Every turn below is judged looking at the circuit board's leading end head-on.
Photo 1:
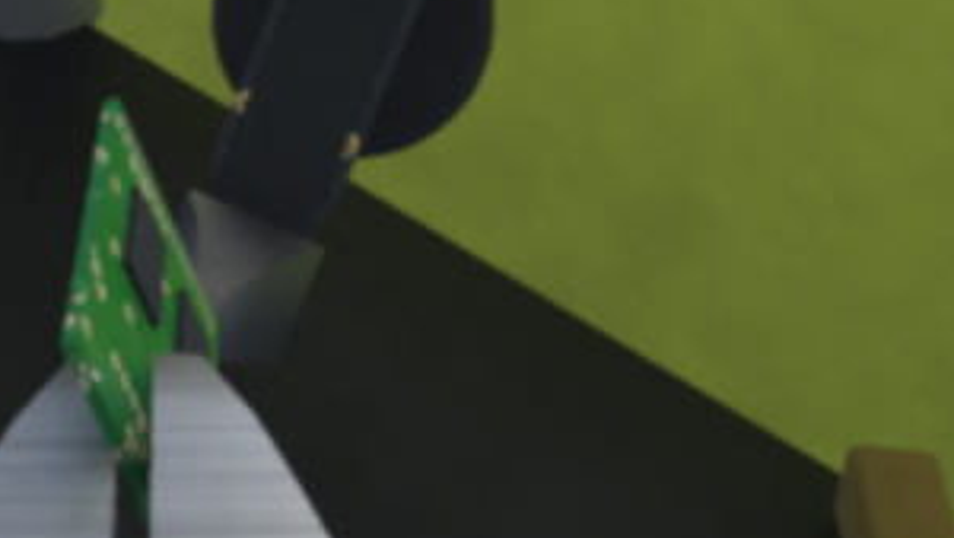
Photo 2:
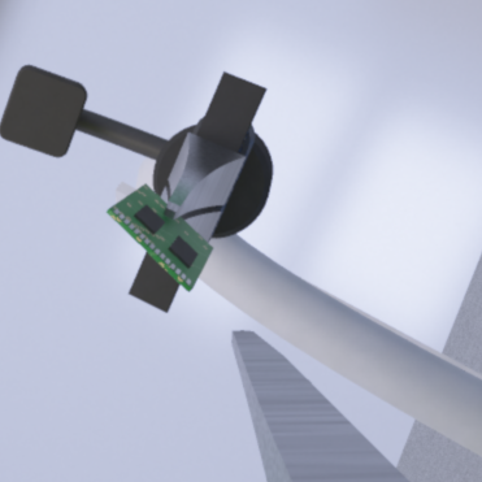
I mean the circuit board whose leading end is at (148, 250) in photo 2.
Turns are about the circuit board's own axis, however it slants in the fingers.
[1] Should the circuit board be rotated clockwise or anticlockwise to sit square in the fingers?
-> anticlockwise
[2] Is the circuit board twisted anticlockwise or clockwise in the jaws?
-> clockwise
